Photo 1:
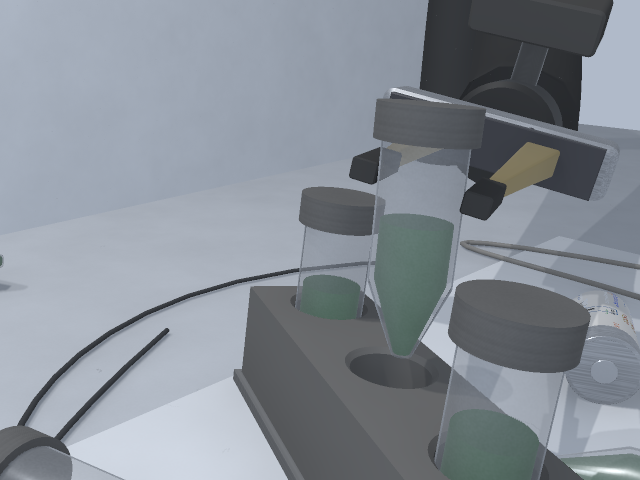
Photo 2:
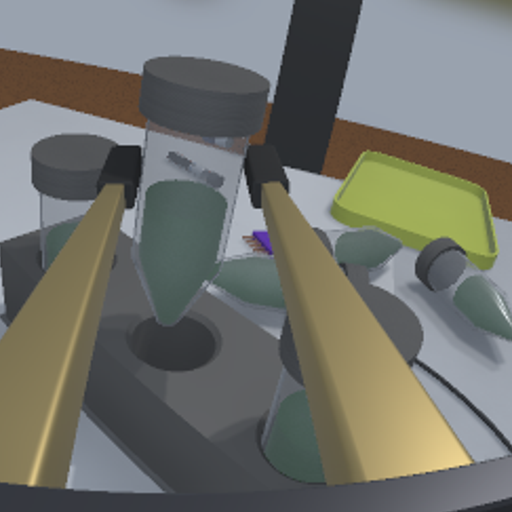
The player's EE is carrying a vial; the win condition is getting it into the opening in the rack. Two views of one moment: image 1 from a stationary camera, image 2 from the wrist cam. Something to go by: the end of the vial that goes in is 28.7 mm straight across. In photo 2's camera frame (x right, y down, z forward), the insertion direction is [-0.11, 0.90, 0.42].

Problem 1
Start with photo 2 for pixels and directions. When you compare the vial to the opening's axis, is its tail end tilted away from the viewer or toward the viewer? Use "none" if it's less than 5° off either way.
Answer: none

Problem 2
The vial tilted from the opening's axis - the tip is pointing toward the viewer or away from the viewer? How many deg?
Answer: toward, 0.3°
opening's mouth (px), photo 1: (391, 366)
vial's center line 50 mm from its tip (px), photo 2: (188, 189)
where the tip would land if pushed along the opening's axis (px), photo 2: (165, 333)

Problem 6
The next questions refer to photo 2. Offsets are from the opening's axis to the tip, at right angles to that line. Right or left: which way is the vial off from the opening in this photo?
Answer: It's off to the left.

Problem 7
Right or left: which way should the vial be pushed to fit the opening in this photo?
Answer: It should be pushed to the right.
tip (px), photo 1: (401, 354)

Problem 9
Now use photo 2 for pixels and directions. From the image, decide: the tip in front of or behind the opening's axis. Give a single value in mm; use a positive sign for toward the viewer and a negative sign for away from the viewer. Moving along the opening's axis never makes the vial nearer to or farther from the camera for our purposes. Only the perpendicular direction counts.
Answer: -1.6

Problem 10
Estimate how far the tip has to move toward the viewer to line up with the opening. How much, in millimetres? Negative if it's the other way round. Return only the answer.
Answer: 1.6
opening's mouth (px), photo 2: (174, 337)
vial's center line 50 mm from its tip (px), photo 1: (417, 213)
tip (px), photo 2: (166, 319)

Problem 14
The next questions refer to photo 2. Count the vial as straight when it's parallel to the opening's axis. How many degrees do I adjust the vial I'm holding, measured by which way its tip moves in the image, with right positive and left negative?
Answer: 2.6°
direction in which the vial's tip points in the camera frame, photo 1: [-0.08, 0.96, 0.26]
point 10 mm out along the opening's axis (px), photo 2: (176, 315)
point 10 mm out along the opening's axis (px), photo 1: (396, 340)
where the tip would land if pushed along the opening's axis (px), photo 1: (398, 370)
